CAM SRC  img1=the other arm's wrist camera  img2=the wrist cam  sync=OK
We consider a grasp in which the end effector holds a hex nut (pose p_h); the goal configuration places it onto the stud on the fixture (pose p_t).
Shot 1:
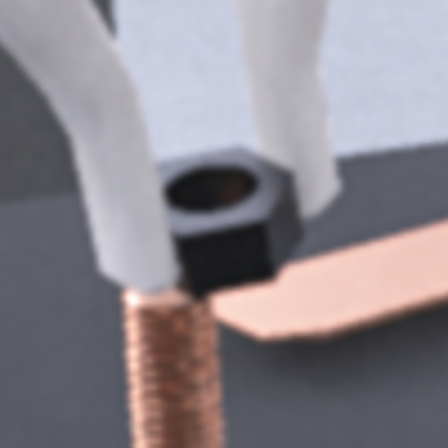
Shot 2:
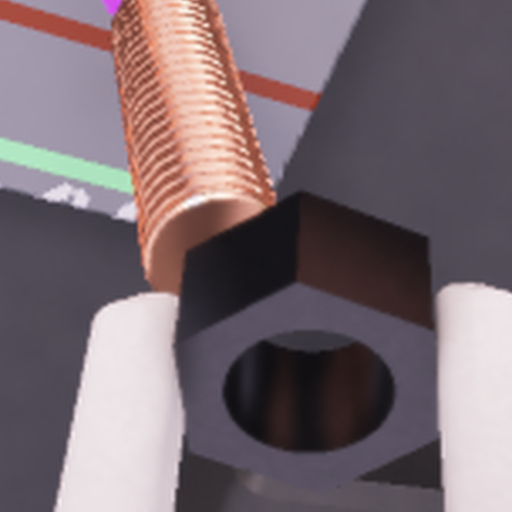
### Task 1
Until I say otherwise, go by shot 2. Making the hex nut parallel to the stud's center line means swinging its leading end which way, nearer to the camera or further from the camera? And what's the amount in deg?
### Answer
5 degrees further

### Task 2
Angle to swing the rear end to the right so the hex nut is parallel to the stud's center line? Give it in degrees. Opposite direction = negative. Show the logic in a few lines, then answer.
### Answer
Leading end at (312, 293)
10 mm back along its center line: (308, 412)
If it were straight, that would be at (343, 393)
The difference has a component of 38.3 px to the left
At about 16.46 px/mm, that's 38.3 / 16.46 = 2.3 mm
Its rear end leans asin(2.3 / 10) = 13° that way, so its leading end points to the right
=> +13

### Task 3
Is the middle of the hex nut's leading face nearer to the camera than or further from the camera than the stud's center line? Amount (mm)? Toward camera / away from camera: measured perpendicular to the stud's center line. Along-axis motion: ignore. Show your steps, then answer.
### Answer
Shot 2: leading end at (312, 293), stud at (216, 255)
Shot 1: leading end at (222, 255), stud at (169, 290)
Let g be the gap along the axis, d the offset away from shot 2's camera, and s the offset to the right in shot 2
s ≈ 5.6 mm
In shot 2 it looks 4.0 mm out along the axis: 0.59 g + 0.81 d - 0.03 s = 4.0
In shot 1 it looks 3.5 mm out along the axis: 0.94 g - 0.25 d + 0.22 s = 3.5
Solving: g = 3.2 mm, d = 2.8 mm
=> 2.8 mm further

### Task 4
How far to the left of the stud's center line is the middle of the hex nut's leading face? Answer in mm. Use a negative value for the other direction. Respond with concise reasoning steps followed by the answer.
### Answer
Leading end at (312, 293), stud at (216, 255)
Gap along the axis ≈ 3.2 mm
Pushed straight on, it lands at (304, 264)
Its miss has a component of 82.6 px to the right
Scale that way ≈ 14.79 px/mm
Offset = 82.6 / 14.79 = 5.6 mm
=> -5.6
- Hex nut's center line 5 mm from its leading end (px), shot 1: (215, 216)
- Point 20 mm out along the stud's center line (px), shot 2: (263, 467)
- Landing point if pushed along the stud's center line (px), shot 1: (224, 282)
